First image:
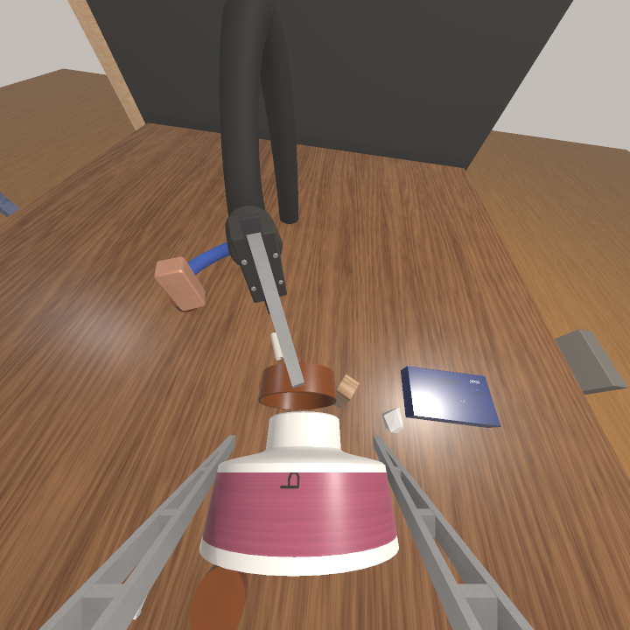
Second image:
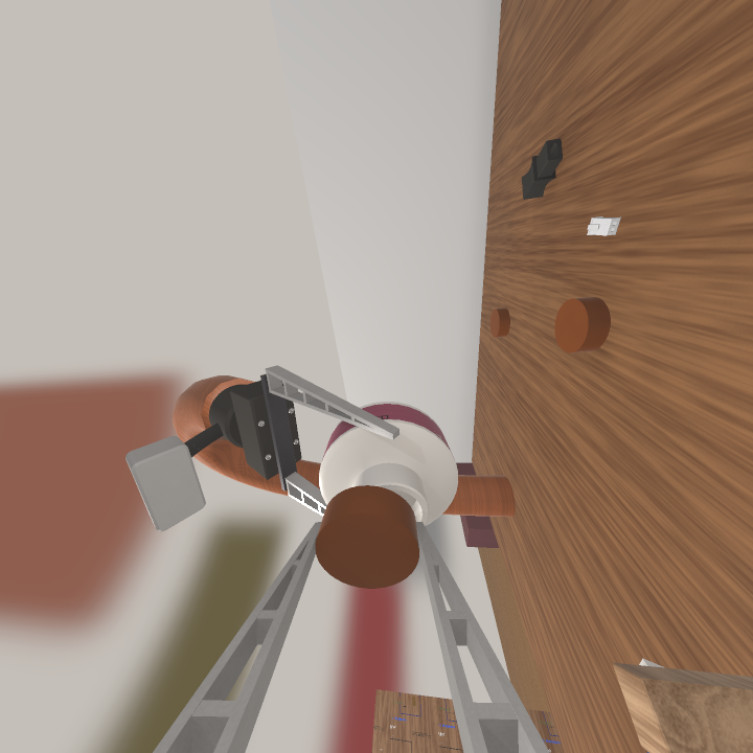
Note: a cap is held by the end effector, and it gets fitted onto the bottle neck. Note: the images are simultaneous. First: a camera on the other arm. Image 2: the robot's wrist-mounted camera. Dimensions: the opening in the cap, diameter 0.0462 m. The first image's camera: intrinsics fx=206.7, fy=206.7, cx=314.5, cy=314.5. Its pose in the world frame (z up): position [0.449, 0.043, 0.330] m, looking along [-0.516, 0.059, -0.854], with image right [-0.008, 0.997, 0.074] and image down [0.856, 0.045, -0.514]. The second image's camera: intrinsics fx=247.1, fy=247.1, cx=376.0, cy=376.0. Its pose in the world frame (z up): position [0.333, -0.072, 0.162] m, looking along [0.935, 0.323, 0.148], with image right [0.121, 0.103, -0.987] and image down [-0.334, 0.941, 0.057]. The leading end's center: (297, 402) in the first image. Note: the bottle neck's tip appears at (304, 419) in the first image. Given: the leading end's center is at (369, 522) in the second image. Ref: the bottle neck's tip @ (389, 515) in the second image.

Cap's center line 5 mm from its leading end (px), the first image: (298, 393)
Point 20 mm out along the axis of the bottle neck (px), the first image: (305, 388)
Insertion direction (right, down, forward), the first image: [0.00, 0.79, -0.61]
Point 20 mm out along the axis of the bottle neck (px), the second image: (391, 550)
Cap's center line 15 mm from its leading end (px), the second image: (367, 549)
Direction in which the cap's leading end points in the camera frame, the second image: [0.05, -0.32, 0.95]
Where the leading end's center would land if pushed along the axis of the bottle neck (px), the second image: (370, 510)
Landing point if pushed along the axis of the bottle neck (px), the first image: (297, 415)

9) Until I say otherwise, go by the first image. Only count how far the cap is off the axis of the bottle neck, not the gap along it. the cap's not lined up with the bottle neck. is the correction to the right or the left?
to the right

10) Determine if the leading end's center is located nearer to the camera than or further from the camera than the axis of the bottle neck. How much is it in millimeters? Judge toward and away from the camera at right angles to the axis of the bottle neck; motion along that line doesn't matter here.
Nearer, 10.8 mm

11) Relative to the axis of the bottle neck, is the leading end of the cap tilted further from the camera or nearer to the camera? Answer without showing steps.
Further

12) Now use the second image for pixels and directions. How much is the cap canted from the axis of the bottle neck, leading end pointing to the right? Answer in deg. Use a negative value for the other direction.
2

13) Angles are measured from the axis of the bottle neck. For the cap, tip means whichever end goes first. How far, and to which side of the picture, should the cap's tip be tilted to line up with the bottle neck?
2° to the left

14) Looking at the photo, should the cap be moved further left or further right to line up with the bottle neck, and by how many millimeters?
Further right, 11.1 mm

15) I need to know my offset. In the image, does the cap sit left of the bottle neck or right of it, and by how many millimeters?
Left of it, 11.1 mm
